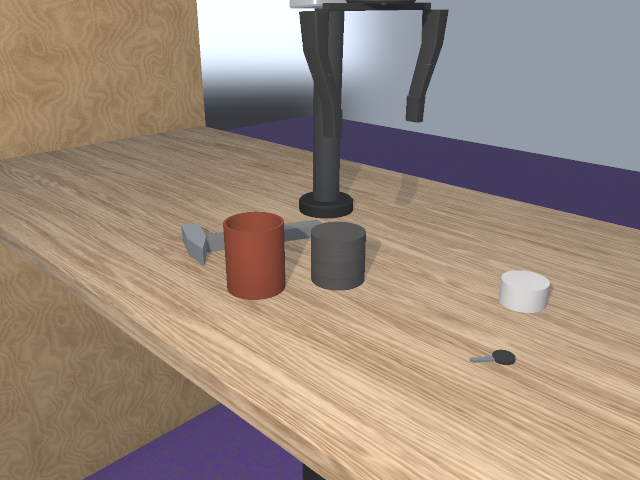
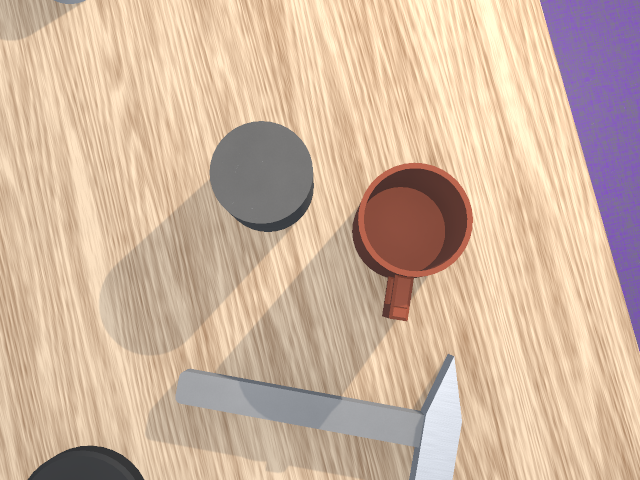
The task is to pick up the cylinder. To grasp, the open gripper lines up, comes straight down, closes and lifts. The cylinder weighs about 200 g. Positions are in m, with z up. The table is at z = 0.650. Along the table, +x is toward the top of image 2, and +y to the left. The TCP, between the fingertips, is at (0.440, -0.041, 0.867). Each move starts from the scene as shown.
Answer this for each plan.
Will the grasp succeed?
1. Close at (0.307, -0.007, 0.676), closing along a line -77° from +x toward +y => Yes
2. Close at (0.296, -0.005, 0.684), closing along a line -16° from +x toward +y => Yes
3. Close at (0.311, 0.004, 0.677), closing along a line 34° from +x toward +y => Yes
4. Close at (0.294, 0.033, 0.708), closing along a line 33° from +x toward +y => No
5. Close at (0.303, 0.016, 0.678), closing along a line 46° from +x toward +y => Yes
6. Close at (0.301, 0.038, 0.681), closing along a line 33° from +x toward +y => No
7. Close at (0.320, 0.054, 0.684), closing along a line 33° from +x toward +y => No
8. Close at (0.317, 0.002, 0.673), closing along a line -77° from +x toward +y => Yes
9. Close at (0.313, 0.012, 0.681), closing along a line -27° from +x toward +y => Yes
